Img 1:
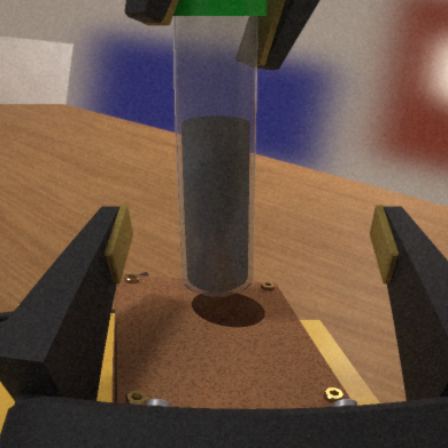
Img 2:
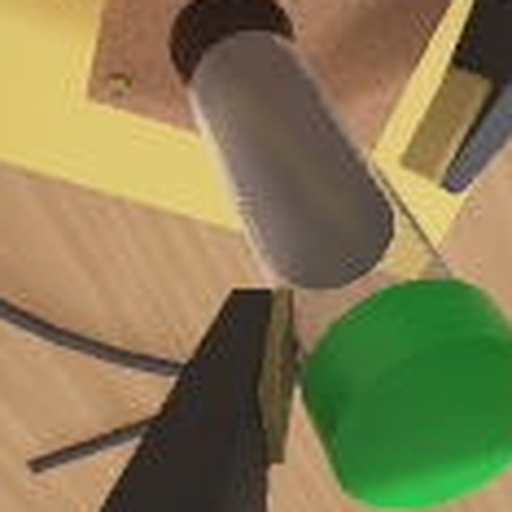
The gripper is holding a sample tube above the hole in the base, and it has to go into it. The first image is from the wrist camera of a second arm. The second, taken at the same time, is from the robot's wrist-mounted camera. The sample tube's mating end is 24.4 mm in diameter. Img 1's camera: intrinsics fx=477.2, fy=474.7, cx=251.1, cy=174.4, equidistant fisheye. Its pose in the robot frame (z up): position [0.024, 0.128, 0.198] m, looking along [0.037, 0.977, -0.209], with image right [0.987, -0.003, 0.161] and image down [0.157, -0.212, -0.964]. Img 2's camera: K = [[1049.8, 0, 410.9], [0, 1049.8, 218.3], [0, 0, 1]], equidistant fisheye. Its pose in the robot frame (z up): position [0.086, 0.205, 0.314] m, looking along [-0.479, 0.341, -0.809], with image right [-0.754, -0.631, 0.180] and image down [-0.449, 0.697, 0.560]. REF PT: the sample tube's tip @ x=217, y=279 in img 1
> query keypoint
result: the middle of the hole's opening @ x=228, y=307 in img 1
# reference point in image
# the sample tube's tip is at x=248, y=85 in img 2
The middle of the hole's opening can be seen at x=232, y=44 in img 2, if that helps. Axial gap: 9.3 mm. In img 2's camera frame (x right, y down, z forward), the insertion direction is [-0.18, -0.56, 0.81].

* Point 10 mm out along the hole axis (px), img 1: x=232, y=282
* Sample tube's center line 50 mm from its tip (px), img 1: x=215, y=138
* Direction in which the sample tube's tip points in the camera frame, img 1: [-0.02, 0.94, 0.33]
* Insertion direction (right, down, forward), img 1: [-0.16, 0.96, 0.21]
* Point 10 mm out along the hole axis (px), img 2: x=233, y=65
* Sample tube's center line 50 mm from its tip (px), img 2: x=323, y=220
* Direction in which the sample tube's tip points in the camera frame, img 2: [-0.36, -0.53, 0.77]
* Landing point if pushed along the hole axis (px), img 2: x=246, y=65
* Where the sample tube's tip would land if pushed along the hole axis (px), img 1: x=214, y=302

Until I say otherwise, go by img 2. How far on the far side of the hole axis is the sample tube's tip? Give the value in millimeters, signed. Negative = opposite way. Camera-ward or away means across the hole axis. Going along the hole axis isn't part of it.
+5.0

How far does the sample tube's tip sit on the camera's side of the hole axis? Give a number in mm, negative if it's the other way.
-5.0

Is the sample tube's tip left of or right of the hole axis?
Right

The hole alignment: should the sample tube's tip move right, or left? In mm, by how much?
Left, 2.6 mm
